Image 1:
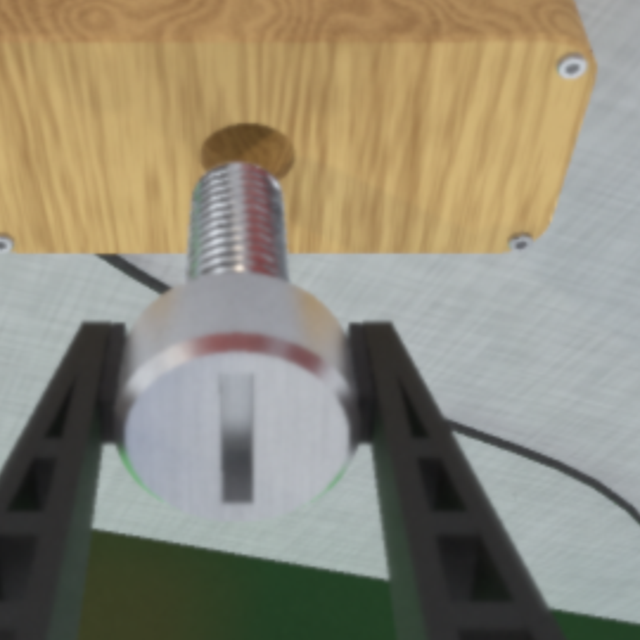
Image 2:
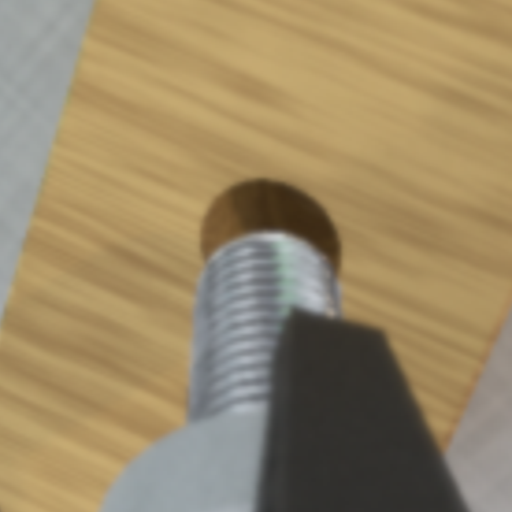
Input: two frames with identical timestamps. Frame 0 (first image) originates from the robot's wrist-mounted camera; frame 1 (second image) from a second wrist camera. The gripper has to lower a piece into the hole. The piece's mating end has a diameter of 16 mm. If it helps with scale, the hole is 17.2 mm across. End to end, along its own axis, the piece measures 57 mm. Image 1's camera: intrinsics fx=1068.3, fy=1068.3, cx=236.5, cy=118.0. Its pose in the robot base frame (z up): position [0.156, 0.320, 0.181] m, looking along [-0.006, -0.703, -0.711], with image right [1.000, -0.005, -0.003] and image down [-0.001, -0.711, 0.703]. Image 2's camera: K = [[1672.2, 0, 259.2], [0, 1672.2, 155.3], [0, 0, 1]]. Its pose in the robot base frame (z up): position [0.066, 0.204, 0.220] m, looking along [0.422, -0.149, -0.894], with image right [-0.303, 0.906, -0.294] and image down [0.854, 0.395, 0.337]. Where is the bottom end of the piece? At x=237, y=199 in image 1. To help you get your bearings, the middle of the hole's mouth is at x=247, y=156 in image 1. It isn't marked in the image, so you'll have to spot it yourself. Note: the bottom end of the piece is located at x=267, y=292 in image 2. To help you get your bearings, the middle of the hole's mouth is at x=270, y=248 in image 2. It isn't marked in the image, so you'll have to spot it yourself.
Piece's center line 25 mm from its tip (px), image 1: x=237, y=286
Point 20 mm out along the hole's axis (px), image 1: x=248, y=244
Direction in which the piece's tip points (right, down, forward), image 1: [0.00, -0.45, 0.89]
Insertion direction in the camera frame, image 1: [0.00, -0.70, 0.71]
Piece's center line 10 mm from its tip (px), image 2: x=268, y=343
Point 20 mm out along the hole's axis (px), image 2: x=215, y=321
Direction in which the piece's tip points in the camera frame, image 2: [0.00, -0.45, 0.89]
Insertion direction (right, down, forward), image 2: [0.29, -0.34, 0.89]
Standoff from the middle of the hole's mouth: 13.0 mm
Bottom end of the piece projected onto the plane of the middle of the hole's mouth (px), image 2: x=300, y=246
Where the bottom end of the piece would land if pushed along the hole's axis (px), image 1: x=237, y=144

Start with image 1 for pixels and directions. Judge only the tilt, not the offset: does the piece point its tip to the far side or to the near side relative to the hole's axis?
Far side

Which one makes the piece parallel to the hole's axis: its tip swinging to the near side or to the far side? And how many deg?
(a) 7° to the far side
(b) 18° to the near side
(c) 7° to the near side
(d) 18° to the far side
b

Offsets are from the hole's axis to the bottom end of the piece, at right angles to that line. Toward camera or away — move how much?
3.2 mm away from the camera.

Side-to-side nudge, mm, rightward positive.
1.8 mm
